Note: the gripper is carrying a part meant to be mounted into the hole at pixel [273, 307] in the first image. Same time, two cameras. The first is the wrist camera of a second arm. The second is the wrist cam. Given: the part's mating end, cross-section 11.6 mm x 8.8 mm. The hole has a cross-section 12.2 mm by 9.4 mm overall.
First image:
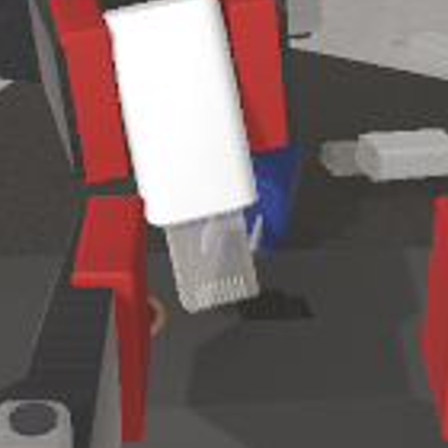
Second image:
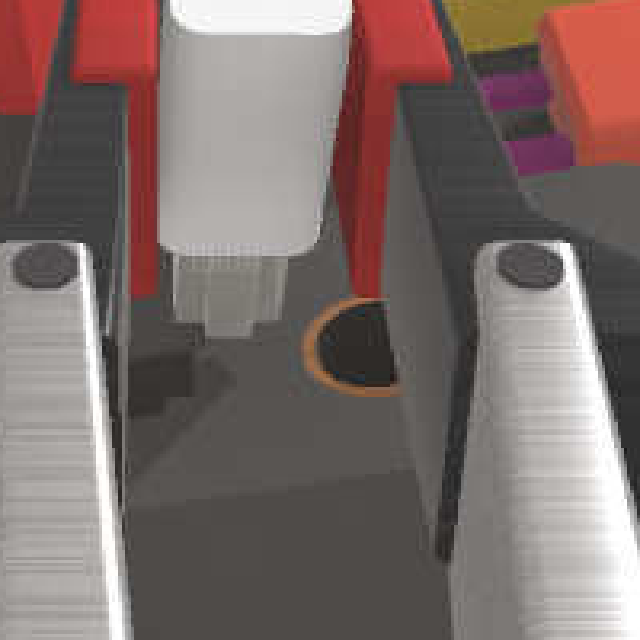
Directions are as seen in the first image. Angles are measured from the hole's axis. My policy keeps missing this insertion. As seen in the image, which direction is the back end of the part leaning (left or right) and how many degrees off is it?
Left, 17 degrees
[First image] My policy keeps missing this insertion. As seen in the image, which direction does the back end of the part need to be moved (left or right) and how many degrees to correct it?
Right, 17 degrees
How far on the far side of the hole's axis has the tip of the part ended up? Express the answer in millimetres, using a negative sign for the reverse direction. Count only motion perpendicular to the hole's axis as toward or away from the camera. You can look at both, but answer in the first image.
-8.1
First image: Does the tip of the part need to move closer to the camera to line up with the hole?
No
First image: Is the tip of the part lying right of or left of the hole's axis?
Left
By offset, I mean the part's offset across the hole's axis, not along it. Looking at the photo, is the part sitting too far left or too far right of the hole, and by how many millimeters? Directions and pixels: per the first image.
Too far left, 8.9 mm
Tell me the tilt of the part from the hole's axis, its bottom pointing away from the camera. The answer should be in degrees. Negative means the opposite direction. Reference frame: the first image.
-11
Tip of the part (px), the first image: (219, 298)
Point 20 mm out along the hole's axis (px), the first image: (288, 200)
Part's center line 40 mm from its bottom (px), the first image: (168, 50)
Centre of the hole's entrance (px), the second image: (139, 380)
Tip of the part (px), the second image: (224, 297)
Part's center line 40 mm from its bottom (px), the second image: (253, 45)
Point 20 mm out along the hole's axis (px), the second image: (100, 238)
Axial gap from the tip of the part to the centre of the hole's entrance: 5.4 mm
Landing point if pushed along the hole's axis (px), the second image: (233, 334)
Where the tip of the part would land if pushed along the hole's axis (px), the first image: (216, 327)
